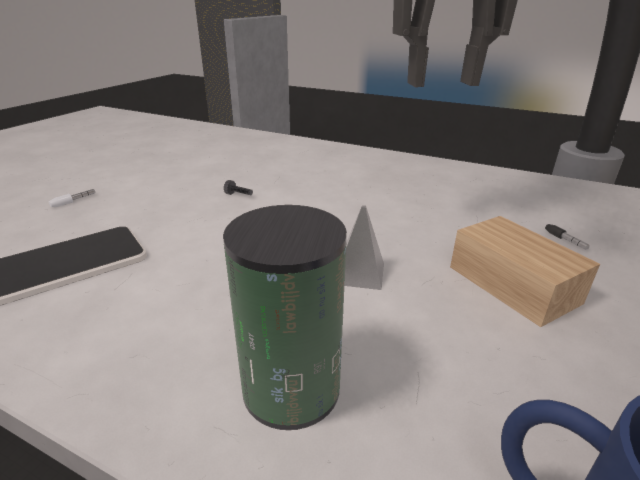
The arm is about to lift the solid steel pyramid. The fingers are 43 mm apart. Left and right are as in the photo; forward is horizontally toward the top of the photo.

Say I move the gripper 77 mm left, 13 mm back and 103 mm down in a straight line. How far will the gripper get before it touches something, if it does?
All the way
